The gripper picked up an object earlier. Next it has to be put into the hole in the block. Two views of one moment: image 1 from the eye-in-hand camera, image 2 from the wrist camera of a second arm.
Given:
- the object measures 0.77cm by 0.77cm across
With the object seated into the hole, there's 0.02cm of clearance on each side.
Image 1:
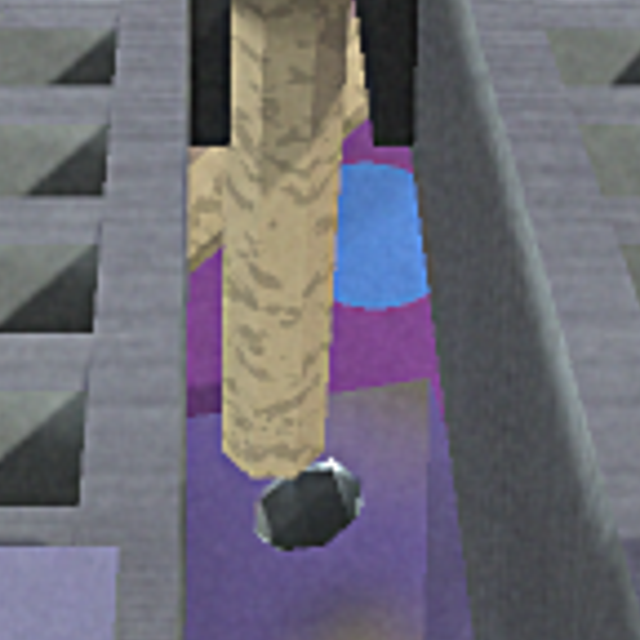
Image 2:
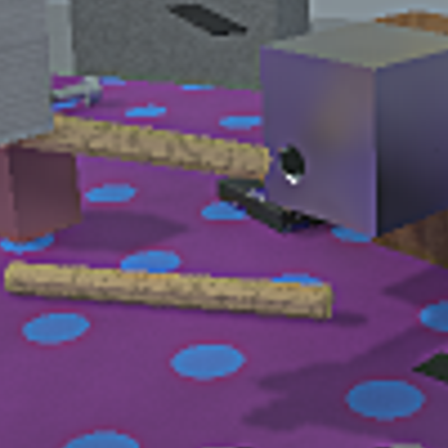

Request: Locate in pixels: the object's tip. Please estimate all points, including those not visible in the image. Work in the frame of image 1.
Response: (272,433)
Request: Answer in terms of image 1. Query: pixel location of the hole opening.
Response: (307,505)
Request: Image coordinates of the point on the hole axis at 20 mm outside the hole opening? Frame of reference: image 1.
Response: (236,300)
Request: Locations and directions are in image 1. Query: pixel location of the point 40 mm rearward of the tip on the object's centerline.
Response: (283,108)
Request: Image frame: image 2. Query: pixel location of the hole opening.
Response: (291,162)
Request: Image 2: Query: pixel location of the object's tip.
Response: (262,163)
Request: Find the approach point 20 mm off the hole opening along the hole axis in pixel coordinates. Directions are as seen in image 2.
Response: (227,183)
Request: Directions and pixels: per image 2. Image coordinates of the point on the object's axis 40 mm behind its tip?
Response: (102,139)
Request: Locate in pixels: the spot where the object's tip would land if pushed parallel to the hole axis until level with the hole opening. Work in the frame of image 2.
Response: (291,154)
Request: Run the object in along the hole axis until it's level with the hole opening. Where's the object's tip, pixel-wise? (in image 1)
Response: (304,525)
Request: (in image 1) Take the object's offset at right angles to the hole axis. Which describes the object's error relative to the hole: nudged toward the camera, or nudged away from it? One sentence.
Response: It's nudged toward the camera.
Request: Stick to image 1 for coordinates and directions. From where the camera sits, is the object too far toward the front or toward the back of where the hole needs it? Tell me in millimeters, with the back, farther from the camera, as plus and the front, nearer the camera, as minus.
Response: -2 mm
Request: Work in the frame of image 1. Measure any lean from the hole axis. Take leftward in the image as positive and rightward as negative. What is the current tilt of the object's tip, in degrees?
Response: 11°
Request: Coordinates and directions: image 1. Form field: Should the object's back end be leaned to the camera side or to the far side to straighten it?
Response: The back end should be leaned 23° to the far side.
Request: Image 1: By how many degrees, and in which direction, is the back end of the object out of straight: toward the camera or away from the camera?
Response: 23°, toward the camera
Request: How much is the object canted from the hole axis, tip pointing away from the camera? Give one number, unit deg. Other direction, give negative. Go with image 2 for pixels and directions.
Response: -10
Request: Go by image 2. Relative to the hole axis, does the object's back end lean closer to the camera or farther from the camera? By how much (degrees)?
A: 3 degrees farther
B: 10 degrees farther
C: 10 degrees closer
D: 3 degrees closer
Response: B
